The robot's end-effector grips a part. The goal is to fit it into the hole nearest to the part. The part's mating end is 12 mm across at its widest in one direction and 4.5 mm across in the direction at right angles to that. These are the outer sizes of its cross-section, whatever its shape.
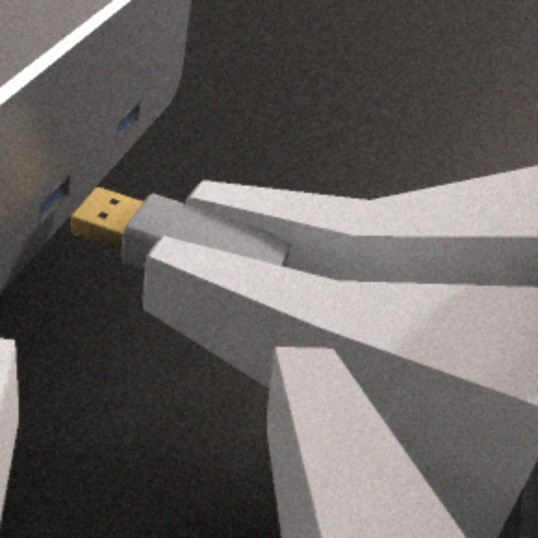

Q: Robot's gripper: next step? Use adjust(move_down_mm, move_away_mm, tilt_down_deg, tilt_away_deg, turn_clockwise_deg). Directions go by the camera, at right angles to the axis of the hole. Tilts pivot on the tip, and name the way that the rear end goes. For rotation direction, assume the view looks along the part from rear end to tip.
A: adjust(0.1, -0.1, 0, 0, 0)
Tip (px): (83,209)
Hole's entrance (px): (55,200)
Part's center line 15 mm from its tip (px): (149,231)
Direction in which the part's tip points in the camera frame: [-0.90, -0.28, 0.32]
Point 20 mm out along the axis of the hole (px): (142,229)
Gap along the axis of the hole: 6.6 mm
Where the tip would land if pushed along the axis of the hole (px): (55,199)
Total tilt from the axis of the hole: 0°
